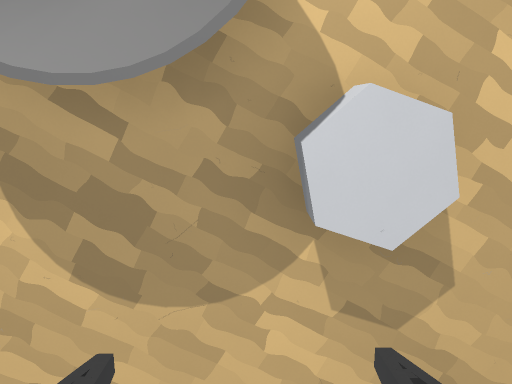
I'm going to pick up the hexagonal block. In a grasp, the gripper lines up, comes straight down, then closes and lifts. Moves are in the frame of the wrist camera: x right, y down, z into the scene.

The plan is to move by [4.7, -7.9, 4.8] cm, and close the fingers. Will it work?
No

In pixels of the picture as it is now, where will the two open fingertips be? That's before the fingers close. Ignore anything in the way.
[286, 94] and [461, 94]

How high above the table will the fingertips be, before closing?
1.6 cm

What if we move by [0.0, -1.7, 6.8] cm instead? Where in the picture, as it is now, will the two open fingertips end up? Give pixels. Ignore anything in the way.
[171, 253] and [327, 251]

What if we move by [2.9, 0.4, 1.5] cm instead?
[233, 355] and [457, 350]

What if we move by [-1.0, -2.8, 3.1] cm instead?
[118, 238] and [317, 235]

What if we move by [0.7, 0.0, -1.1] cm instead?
[127, 382] and [417, 376]

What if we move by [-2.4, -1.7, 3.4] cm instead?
[77, 269] and [273, 266]
